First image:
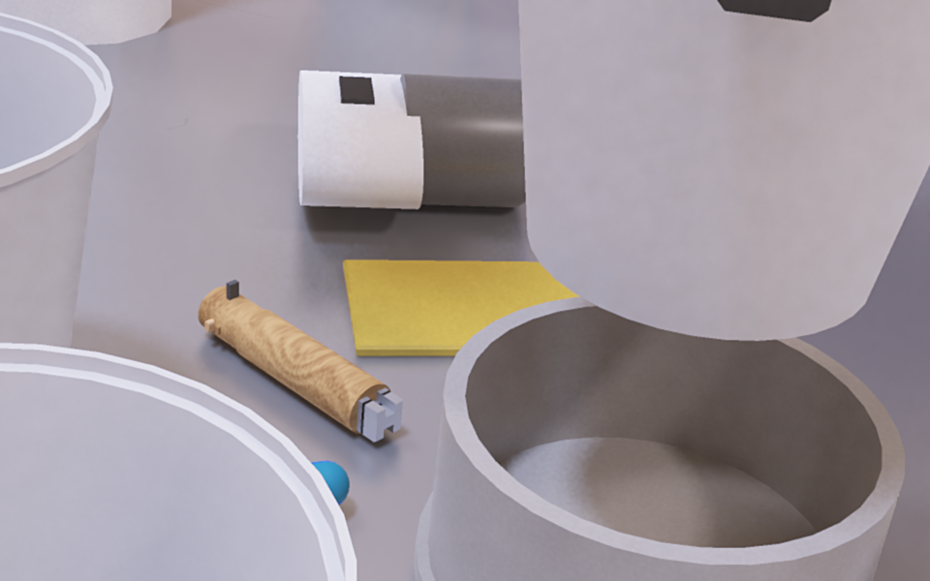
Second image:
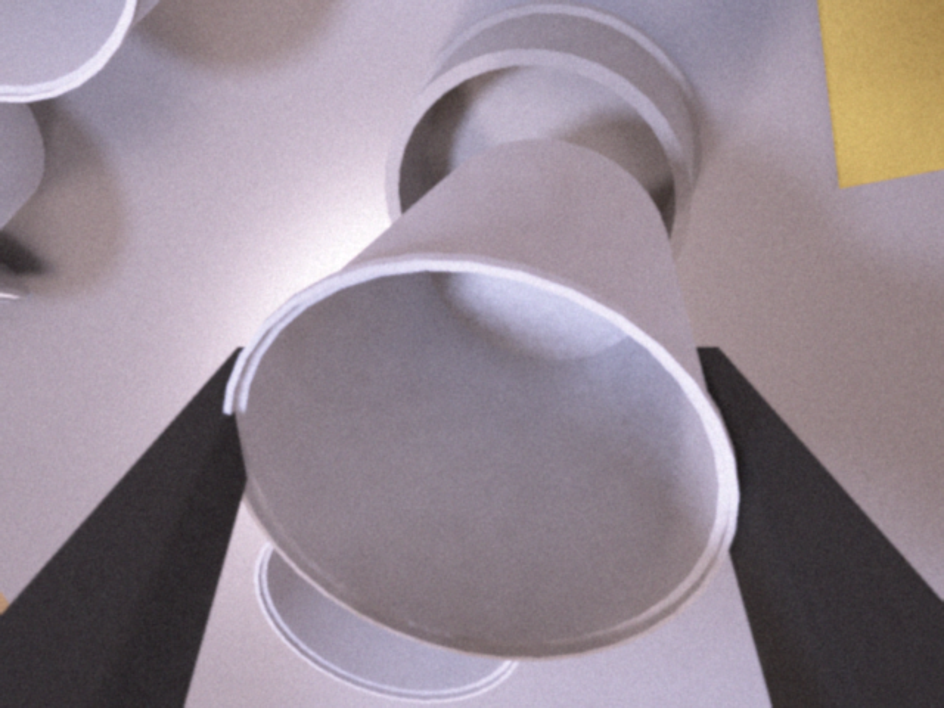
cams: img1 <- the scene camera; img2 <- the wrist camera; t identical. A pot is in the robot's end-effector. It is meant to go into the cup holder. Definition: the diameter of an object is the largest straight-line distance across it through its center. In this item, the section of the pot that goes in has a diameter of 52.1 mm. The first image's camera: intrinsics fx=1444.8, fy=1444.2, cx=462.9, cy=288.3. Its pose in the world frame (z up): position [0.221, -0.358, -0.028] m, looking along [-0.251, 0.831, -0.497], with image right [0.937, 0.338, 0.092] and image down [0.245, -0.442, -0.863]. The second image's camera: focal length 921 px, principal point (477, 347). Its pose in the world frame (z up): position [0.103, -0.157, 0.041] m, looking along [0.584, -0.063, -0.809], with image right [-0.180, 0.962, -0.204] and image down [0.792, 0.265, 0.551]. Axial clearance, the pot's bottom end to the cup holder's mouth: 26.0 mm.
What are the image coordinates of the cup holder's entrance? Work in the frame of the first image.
(672, 411)
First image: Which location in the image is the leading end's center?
(698, 248)
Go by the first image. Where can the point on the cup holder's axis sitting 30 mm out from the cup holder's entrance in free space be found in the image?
(705, 243)
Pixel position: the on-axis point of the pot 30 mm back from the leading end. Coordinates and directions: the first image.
(734, 62)
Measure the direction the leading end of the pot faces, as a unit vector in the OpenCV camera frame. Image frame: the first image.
[-0.09, 0.86, 0.50]
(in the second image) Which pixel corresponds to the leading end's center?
(542, 258)
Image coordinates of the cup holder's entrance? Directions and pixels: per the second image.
(533, 204)
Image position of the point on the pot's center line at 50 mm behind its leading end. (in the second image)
(496, 401)
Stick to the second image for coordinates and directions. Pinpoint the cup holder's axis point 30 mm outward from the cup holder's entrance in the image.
(510, 266)
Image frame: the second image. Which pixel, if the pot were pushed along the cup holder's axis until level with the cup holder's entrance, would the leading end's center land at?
(559, 205)
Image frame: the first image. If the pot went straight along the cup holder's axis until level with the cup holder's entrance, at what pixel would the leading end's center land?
(670, 390)
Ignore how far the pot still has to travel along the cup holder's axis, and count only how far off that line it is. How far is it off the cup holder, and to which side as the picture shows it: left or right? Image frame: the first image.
1 mm to the left
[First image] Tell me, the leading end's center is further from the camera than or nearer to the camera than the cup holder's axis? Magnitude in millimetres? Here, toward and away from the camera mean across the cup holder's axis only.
further, 6 mm
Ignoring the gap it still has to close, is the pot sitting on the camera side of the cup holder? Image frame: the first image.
No
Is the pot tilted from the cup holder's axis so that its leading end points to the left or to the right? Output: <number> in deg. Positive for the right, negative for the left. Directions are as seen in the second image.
0
